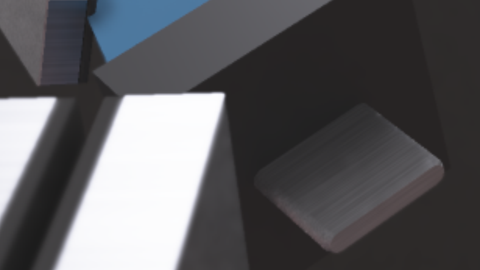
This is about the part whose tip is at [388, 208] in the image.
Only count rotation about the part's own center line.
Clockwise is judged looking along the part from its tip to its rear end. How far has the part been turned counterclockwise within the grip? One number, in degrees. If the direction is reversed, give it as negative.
+27.6
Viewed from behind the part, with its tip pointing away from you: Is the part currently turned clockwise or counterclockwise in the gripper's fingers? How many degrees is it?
Clockwise, 27.6 degrees
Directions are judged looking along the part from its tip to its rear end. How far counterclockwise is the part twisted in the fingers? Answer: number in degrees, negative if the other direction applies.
+27.6
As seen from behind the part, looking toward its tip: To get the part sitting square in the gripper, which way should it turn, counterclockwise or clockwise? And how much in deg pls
Counterclockwise, 27.6 degrees
